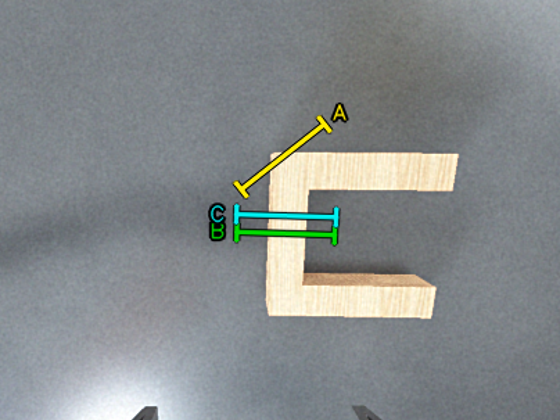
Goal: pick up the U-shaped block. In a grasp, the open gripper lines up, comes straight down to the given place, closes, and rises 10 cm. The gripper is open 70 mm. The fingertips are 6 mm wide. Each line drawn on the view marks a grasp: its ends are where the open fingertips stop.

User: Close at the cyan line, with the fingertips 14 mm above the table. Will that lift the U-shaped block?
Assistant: Yes
